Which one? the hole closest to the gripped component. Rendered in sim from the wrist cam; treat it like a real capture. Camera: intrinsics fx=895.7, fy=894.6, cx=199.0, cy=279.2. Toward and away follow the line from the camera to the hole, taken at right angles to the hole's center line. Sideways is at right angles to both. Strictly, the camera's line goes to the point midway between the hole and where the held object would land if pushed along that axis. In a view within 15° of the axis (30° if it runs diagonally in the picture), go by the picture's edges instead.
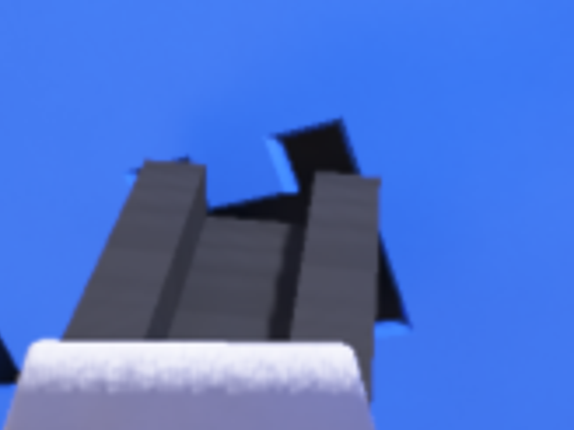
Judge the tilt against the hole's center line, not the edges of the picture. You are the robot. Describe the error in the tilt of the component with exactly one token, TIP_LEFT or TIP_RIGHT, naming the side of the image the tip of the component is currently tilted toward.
TIP_LEFT
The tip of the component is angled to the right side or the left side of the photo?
It is angled to the left side.
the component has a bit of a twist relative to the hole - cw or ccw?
cw
